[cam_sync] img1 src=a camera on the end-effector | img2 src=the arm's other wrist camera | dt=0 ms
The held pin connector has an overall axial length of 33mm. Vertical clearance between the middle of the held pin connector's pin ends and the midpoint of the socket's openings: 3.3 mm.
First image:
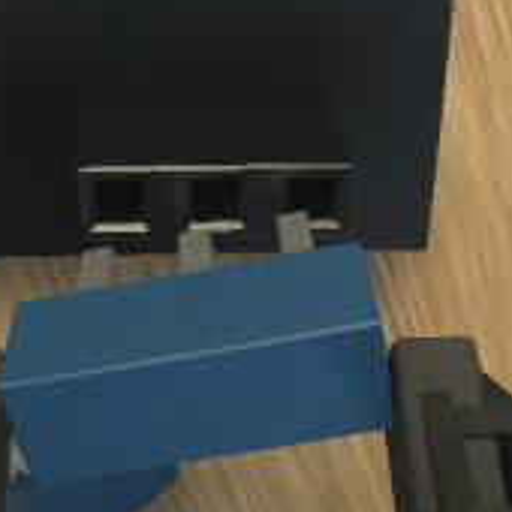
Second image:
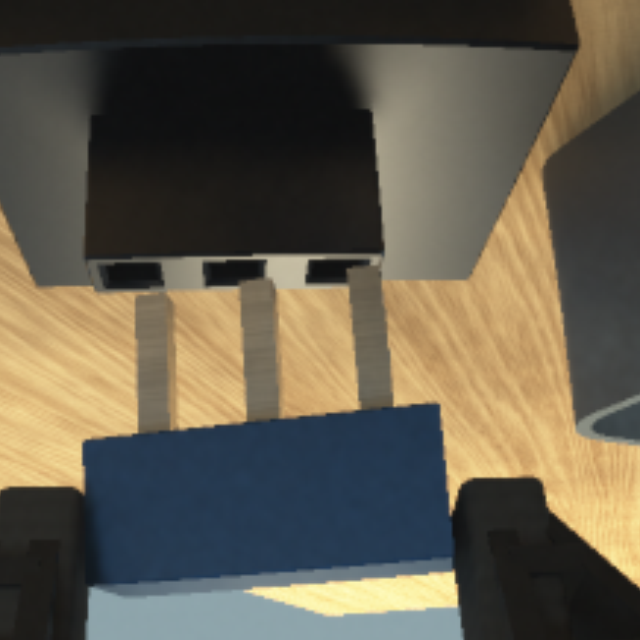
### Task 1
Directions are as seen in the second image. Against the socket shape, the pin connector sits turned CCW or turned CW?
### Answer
CCW

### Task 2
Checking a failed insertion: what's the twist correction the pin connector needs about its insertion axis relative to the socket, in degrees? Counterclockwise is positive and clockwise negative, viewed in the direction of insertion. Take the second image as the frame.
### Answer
-12°

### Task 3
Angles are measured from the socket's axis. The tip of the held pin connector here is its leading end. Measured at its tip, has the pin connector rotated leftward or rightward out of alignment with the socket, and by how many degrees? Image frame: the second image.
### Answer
Leftward, 2°

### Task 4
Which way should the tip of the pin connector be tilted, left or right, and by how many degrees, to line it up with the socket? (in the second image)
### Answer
Right, 2 degrees

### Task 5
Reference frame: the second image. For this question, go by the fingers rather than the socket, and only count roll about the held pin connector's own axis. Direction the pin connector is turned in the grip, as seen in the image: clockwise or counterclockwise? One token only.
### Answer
counterclockwise

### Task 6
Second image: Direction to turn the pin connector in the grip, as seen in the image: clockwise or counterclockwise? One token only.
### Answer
clockwise

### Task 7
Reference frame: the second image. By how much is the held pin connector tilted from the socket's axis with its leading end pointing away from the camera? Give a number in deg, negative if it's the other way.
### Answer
-1

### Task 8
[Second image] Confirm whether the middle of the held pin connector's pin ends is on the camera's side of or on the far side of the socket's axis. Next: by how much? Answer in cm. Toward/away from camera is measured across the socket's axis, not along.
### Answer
camera's side, 0.37 cm
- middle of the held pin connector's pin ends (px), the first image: (196, 243)
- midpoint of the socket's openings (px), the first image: (216, 203)
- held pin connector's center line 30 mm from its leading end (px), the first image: (198, 393)
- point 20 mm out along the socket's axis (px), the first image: (226, 291)
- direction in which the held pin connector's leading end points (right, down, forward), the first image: [0.03, -0.53, 0.85]
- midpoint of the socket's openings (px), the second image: (234, 273)
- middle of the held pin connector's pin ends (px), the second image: (257, 285)
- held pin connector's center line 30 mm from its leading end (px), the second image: (274, 554)
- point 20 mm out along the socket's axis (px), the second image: (237, 440)
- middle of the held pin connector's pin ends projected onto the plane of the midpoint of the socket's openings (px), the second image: (257, 259)
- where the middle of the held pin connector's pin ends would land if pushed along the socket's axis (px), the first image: (195, 230)
